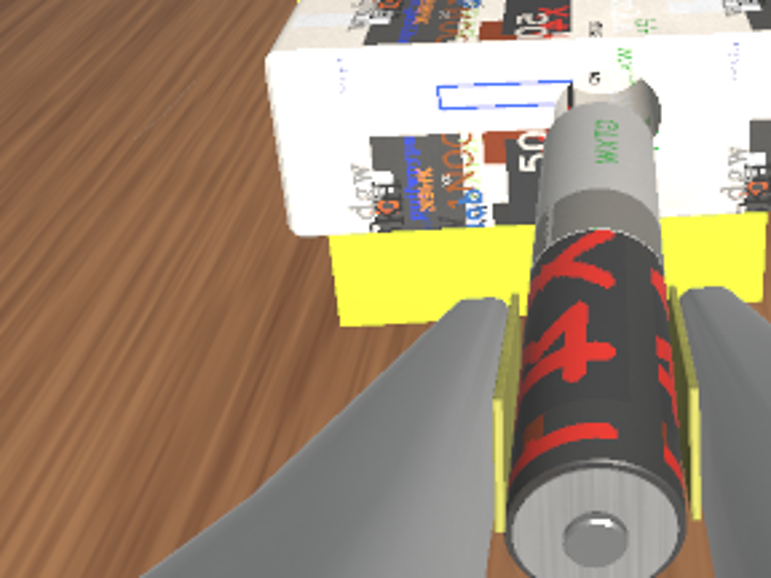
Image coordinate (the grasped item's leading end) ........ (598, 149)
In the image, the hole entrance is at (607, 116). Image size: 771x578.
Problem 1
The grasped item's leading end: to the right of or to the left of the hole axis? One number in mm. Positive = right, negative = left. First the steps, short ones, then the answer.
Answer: Leading end at (598, 149), hole at (607, 116)
Gap along the axis ≈ 10.3 mm
Pushed straight in, it lands at (596, 113)
Its miss has a component of 10.8 px left
Scale that way ≈ 5.68 px/mm
Offset = 10.8 / 5.68 = 1.9 mm
So: -1.9
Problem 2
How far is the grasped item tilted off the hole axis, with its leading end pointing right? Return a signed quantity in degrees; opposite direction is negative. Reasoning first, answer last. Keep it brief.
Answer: Leading end at (598, 149)
50 mm back along its center line: (596, 405)
If it were straight, that would be at (613, 415)
The difference has a component of 16.1 px left
At about 8.73 px/mm, that's 16.1 / 8.73 = 1.8 mm
Its tail end leans asin(1.8 / 50) = 2° that way, so its leading end points right
So: 2
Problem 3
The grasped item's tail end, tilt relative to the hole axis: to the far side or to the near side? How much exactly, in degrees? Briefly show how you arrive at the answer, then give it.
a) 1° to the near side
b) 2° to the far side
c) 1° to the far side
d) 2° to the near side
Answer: Leading end at (598, 149)
50 mm back along its center line: (596, 405)
If it were straight, that would be at (613, 415)
The difference has a component of 11.4 px to the near side
At about 6.53 px/mm, that's 11.4 / 6.53 = 1.7 mm
Its tail end leans asin(1.7 / 50) = 2° that way, so its leading end points to the far side
So: d
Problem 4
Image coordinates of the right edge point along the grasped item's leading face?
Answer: (653, 145)
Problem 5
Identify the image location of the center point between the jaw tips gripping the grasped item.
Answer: (595, 340)
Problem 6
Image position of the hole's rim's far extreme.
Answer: (610, 161)
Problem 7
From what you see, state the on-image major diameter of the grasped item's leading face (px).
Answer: 110 px
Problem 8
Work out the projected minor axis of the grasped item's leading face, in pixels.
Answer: 94 px
